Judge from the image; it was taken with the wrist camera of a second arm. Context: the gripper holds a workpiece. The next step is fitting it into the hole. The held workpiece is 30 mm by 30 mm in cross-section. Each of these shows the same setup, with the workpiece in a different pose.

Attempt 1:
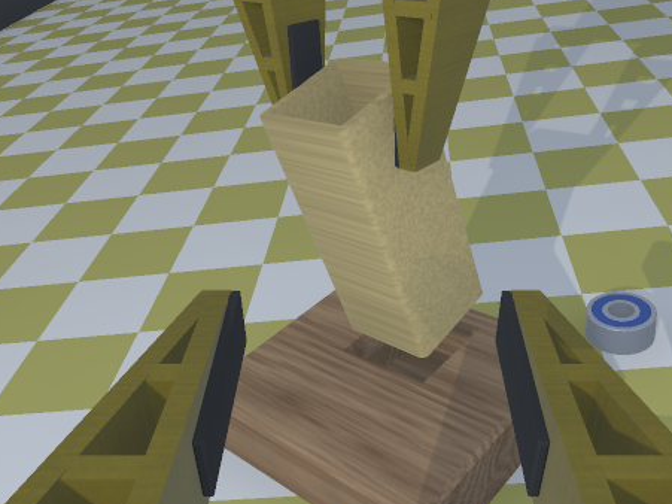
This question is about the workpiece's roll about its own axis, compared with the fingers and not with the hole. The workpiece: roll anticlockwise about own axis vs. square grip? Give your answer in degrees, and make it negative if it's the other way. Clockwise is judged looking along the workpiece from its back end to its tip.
-3

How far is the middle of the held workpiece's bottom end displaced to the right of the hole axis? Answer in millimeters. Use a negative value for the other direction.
+2.5

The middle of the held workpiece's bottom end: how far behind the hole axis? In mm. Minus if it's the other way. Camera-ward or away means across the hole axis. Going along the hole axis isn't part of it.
-6.2
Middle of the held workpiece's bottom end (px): (416, 309)
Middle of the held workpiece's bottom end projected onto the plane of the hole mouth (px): (421, 350)

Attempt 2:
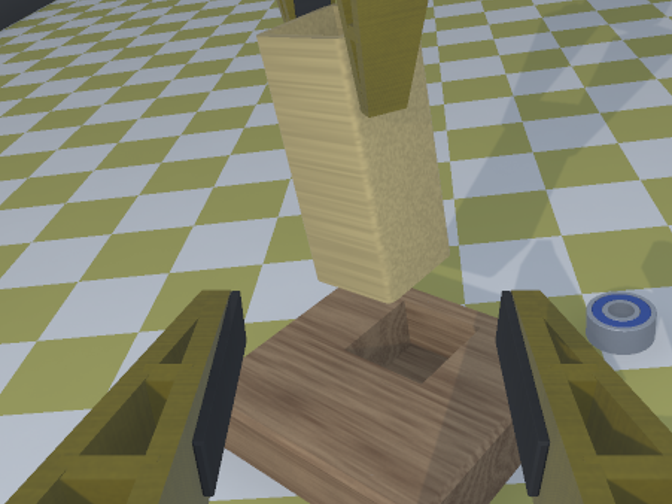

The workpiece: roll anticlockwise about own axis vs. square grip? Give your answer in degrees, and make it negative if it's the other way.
+26

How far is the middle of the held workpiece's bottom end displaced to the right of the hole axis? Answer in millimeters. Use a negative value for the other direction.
-5.4

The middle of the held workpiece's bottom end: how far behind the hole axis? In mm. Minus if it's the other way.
+2.2
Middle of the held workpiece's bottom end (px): (383, 266)
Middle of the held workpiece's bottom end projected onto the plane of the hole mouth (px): (394, 337)

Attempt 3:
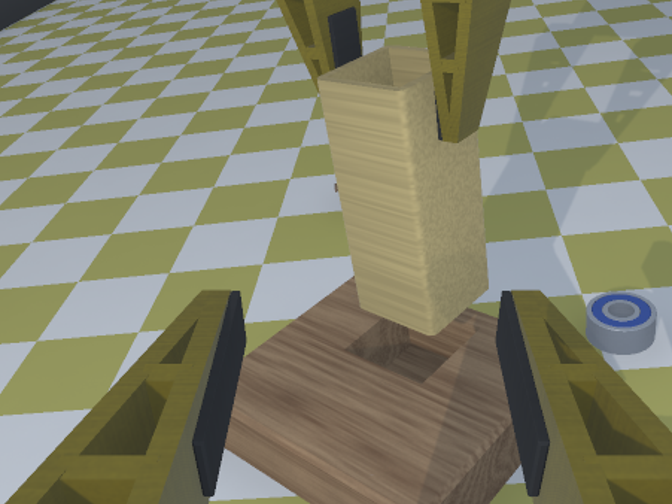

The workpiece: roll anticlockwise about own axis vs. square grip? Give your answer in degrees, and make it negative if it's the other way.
-3

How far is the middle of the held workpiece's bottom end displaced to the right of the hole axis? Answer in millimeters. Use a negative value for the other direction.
+5.5

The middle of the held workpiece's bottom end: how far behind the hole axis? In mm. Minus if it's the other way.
+3.6
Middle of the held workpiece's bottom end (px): (424, 296)
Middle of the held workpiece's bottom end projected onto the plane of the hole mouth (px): (428, 329)

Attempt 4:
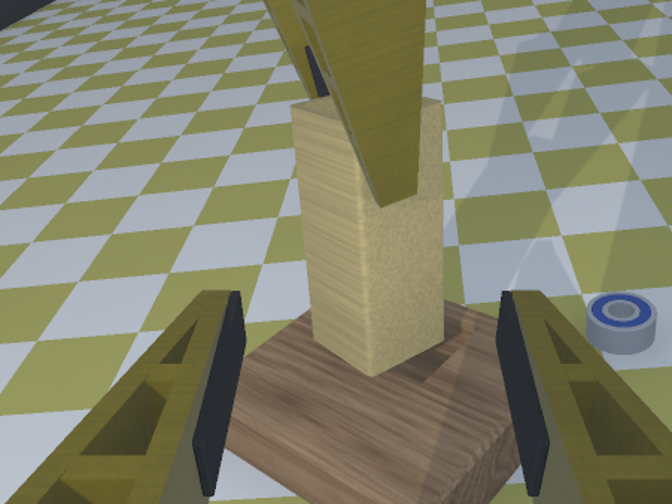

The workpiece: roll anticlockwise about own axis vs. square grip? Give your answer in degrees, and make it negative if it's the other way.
+20

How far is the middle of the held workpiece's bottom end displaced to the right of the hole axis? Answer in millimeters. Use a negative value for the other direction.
-10.5

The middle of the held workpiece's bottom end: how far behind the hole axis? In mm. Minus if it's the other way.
-3.8
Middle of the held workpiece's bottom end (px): (378, 338)
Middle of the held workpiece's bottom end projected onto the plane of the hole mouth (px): (380, 351)
